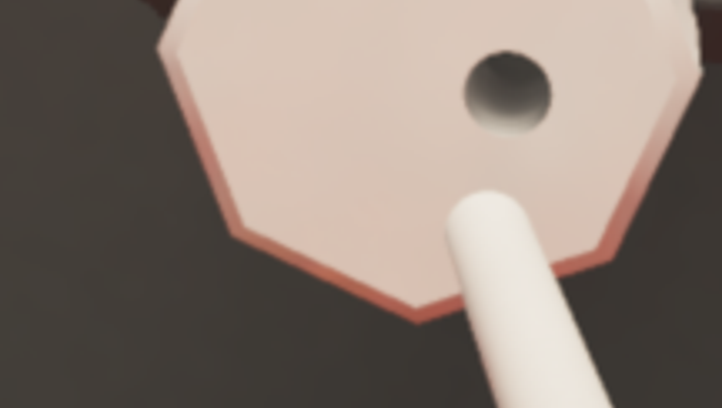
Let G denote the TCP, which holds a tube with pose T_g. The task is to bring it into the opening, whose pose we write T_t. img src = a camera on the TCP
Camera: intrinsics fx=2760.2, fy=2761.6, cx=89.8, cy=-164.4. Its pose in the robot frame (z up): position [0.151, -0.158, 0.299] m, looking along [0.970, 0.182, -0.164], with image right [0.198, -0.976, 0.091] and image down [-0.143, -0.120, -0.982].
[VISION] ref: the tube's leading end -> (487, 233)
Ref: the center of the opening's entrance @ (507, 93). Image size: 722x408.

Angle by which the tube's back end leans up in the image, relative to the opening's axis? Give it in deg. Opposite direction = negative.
-1

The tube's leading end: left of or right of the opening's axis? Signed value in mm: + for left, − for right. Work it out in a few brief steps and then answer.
Tip at (487, 233), opening at (507, 93)
Gap along the axis ≈ 8.2 mm
Pushed straight in, it lands at (493, 205)
Its miss has a component of 11.7 px left
Scale that way ≈ 13.3 px/mm
Offset = 11.7 / 13.3 = 0.9 mm
Answer: +0.9

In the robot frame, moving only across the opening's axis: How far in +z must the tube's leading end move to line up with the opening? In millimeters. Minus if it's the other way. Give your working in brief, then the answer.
Move right ≈ 0.9 mm, along [0.00, -1.00, 0.10]
Move down in the image ≈ -8.7 mm, along [-0.01, -0.10, -1.00]
z: 0.9 × 0.1 + -8.7 × -1.0 = 8.8 mm
Answer: +8.8

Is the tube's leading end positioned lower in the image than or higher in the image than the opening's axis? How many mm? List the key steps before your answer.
Tip at (487, 233), opening at (507, 93)
Gap along the axis ≈ 8.2 mm
Pushed straight in, it lands at (493, 205)
Its miss has a component of 111.8 px down in the image
Scale that way ≈ 12.86 px/mm
Offset = 111.8 / 12.86 = 8.7 mm
Answer: lower, 8.7 mm

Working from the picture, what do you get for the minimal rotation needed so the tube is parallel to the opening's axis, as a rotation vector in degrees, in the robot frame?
[0, 0, -9]

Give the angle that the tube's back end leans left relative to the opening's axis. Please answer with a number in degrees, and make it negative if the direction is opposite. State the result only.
-9

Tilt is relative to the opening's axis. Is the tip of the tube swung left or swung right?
It's swung left.

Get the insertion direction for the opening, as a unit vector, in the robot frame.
[1.00, 0.00, -0.02]

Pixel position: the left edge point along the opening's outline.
(463, 91)

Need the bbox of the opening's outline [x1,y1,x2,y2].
[463, 50, 552, 137]

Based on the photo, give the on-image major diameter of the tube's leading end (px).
86 px

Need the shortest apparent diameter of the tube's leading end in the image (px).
82 px

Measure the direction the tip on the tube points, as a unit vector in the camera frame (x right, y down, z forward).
[0.03, -0.14, 0.99]

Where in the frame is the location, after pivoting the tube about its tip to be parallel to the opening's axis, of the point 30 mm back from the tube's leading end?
(460, 362)

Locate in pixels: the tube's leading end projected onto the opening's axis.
(502, 118)
